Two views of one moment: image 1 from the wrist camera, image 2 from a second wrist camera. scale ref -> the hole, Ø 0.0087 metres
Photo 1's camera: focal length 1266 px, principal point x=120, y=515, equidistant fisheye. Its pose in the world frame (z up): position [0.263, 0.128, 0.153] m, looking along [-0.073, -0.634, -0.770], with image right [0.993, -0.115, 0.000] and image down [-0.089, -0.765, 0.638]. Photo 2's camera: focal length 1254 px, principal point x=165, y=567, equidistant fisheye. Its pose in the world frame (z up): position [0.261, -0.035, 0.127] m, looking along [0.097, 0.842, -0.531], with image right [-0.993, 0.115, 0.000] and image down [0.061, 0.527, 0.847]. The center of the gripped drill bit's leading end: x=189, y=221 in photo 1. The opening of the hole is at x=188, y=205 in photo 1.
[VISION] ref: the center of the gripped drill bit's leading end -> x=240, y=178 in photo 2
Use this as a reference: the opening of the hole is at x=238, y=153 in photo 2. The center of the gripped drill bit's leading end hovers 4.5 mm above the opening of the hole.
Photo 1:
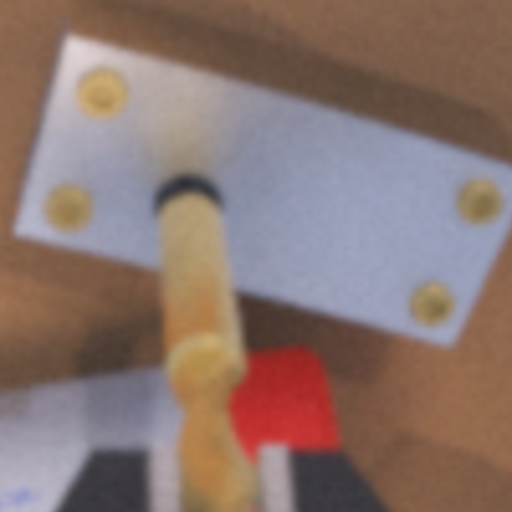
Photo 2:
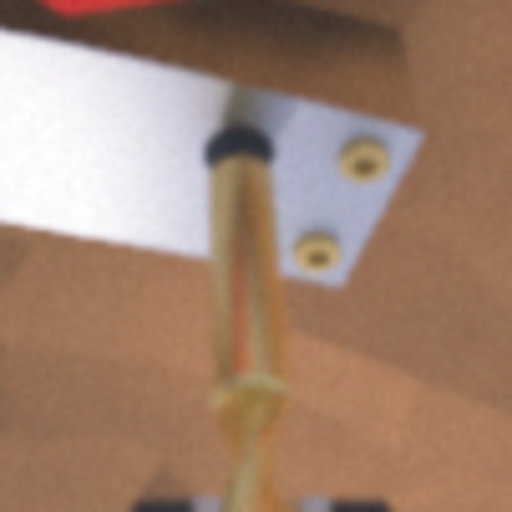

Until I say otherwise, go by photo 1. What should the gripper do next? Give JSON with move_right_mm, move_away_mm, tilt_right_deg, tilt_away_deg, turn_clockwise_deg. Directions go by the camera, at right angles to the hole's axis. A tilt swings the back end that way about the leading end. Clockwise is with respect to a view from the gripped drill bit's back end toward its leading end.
{"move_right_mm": 0.0, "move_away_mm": 0.0, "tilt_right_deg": 0, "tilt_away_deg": 0, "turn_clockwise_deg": 0}
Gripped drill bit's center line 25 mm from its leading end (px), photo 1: x=201, y=328
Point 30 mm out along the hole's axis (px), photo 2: x=250, y=343
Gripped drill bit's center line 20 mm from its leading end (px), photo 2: x=247, y=304
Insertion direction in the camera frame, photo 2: [0.00, -0.85, 0.53]
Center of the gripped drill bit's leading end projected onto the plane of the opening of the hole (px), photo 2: x=239, y=153
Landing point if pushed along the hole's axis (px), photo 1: x=187, y=205
